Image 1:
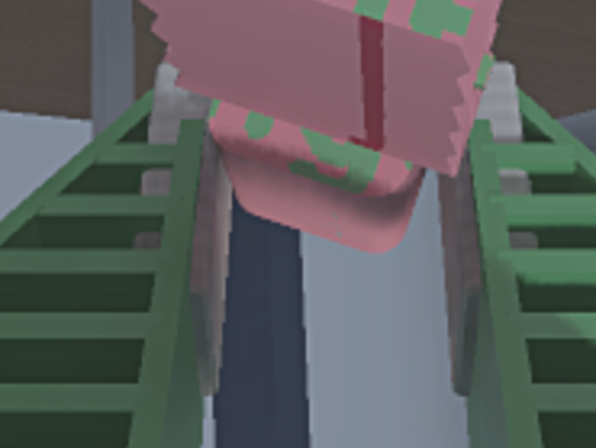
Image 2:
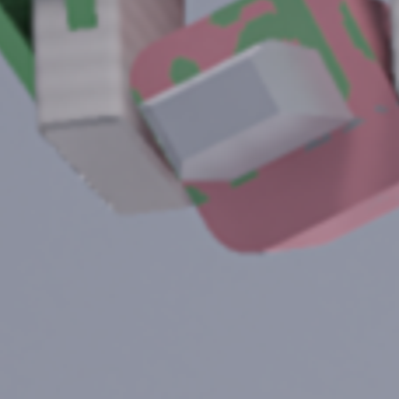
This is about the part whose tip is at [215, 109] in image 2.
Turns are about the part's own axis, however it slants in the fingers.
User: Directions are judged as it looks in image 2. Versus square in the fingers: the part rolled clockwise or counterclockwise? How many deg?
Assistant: Counterclockwise, 19°
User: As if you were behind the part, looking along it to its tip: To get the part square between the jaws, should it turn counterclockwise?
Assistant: Yes
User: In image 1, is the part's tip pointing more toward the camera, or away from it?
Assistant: Away
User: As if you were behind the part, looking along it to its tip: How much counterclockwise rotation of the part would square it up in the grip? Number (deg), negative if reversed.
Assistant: 19
